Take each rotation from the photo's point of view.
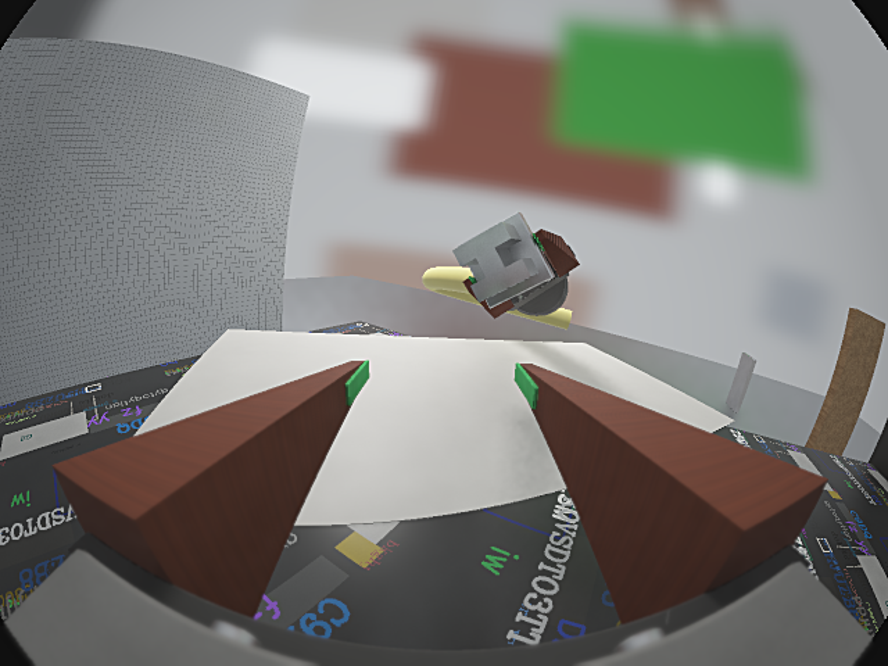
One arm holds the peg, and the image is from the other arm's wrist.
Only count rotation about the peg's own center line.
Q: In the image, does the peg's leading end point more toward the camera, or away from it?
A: Toward
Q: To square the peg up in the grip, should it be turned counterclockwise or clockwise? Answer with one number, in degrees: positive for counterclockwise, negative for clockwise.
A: +6
